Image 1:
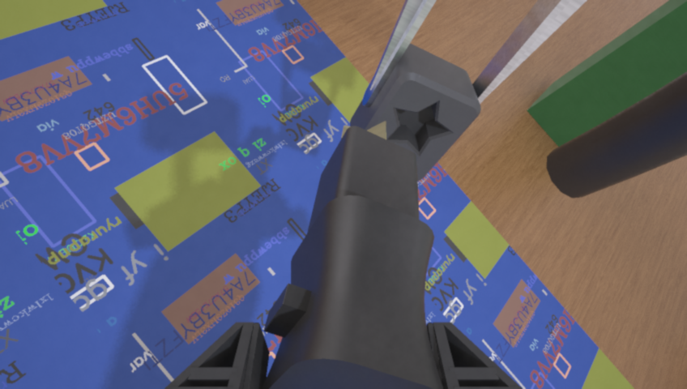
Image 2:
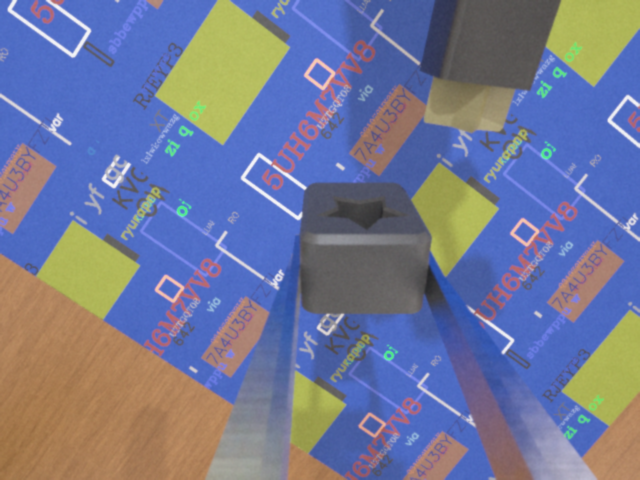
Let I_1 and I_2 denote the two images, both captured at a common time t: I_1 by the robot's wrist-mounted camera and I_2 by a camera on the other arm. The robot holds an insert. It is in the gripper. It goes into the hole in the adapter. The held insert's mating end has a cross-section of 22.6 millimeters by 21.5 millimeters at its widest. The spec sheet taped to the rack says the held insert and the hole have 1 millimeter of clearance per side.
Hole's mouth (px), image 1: (417,129)
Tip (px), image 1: (369,145)
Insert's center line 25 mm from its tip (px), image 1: (363,195)
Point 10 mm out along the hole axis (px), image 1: (420,144)
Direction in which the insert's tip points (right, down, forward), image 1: [0.11, -0.68, 0.72]
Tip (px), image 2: (458,124)
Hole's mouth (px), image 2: (362,209)
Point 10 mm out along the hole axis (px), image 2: (363,180)
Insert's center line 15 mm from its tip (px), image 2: (473,68)
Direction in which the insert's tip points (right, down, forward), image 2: [-0.12, 0.88, 0.46]
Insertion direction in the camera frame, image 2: [0.00, 0.89, 0.45]
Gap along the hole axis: 28 mm
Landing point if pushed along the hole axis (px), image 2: (444,214)
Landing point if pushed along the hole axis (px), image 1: (366,99)
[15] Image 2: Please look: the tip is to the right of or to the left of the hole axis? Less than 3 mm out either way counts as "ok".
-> Right
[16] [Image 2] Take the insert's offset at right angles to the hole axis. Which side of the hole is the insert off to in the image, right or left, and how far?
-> Right, 26 mm
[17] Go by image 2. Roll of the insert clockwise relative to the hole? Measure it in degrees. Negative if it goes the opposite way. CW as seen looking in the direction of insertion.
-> 0
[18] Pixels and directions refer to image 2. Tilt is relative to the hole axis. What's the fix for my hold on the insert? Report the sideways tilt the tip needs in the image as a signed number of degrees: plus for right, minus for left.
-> 7°
